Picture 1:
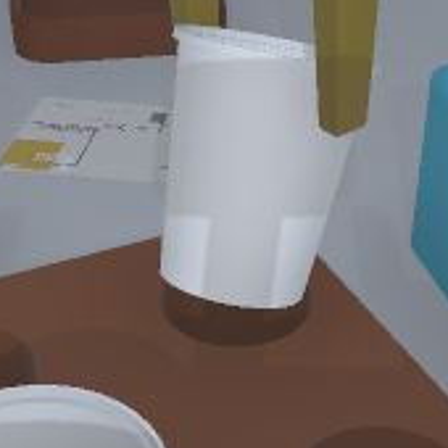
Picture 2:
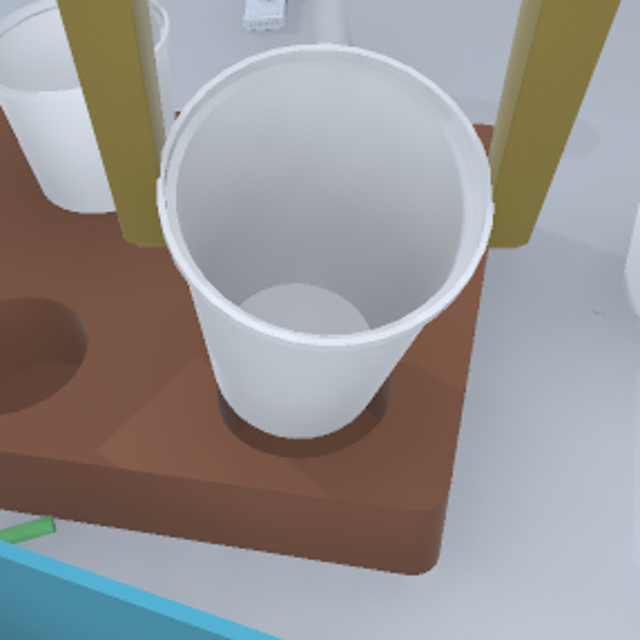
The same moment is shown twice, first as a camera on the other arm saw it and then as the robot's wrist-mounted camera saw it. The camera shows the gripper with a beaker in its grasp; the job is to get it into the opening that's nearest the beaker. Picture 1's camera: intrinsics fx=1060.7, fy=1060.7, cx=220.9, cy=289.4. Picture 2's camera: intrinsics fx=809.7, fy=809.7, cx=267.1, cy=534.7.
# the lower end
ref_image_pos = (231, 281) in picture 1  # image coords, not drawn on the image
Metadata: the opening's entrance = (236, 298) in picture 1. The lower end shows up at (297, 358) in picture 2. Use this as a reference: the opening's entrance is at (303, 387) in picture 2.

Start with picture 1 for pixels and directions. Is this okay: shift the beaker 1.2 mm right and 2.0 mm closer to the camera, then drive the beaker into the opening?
Not yet. That move goes the wrong way. Swing the beaker's tail end 11 deg left and 19 deg closer to the camera, pivoting on its lower end. Move the beaker 1.2 mm right and 2.0 mm farther from the camera. Then guide it straight in.
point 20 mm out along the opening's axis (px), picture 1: (236, 231)
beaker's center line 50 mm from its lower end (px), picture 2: (321, 219)
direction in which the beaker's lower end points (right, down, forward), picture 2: [-0.04, 0.20, 0.98]
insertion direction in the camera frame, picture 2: [0.10, 0.53, 0.84]
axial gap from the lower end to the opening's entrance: 6.7 mm
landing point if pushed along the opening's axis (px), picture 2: (299, 380)
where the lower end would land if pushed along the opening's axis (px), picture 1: (231, 303)

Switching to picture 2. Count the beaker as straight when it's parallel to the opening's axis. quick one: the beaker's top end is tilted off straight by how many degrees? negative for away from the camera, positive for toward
+21°

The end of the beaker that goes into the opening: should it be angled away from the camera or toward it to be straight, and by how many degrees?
Toward the camera, 21°
